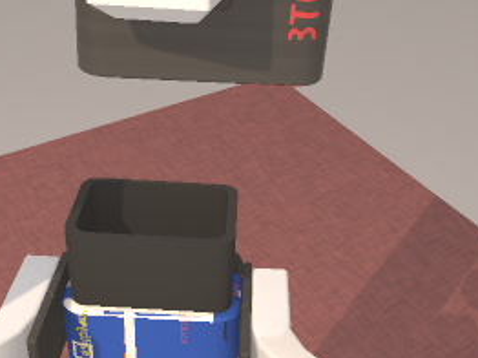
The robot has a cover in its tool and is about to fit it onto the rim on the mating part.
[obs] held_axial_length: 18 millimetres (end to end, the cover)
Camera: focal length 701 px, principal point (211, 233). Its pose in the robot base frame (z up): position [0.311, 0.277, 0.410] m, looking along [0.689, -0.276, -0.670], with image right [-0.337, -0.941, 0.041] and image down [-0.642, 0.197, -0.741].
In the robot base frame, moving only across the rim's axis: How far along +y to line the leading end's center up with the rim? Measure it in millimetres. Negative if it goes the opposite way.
+3.6
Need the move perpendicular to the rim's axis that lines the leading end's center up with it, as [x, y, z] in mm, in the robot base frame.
[11.4, 3.6, -1.4]
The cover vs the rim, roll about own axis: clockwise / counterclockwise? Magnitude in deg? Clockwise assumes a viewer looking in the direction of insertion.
4° counterclockwise
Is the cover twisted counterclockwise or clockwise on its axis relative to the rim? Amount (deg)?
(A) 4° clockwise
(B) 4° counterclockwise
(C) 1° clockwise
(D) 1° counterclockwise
B
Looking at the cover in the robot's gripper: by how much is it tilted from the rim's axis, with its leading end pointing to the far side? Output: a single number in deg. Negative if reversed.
-4
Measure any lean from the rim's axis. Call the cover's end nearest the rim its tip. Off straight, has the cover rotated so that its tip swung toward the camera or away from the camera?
Toward the camera
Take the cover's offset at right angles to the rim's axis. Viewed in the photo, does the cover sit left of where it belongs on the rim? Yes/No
No
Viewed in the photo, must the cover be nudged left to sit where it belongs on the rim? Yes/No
Yes
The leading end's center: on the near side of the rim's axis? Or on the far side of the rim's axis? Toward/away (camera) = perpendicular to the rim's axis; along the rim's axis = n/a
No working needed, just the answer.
Near side
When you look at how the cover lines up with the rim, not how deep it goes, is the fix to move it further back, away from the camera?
Yes
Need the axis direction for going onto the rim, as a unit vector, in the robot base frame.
[-0.13, 0.03, -0.99]
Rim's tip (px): (154, 208)
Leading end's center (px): (200, 56)
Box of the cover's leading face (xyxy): [72, 29, 327, 88]
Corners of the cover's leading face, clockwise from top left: (94, 29), (303, 40), (327, 88), (72, 76)
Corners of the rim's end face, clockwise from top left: (84, 176), (238, 185), (235, 244), (60, 234)
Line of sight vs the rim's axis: 58°
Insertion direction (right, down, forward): [-0.03, 0.82, 0.57]
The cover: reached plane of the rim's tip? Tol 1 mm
No
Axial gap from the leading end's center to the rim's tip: 30.8 mm
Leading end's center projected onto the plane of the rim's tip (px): (196, 241)
